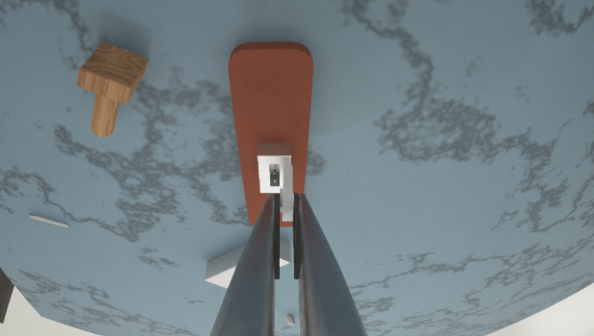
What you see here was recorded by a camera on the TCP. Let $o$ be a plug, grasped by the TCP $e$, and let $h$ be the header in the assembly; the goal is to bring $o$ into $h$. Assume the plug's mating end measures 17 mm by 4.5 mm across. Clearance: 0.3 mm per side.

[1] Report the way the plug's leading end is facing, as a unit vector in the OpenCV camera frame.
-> [0.00, -0.77, 0.64]
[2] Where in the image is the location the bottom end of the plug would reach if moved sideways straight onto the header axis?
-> [274, 181]
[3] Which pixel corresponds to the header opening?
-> [274, 175]
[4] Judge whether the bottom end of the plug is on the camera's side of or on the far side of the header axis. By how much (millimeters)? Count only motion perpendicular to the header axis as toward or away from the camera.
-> camera's side, 3.5 mm
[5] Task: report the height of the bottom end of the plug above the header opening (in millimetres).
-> 3.6 mm
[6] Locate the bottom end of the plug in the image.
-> [287, 176]
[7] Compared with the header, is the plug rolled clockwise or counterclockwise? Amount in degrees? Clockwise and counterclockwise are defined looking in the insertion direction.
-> clockwise, 0.2°
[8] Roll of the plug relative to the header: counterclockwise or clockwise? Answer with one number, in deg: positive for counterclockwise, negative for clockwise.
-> -0.2
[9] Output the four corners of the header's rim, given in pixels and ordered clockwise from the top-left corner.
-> [269, 164], [279, 164], [279, 186], [270, 186]
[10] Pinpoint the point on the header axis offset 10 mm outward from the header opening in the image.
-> [274, 191]
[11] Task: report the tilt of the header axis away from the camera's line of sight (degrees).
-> 48.9°
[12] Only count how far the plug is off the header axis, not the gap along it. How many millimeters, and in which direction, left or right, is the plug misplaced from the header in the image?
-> 6.4 mm, right
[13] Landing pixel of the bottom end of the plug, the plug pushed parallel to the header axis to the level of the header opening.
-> [287, 171]
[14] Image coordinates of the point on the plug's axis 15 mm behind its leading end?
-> [287, 201]
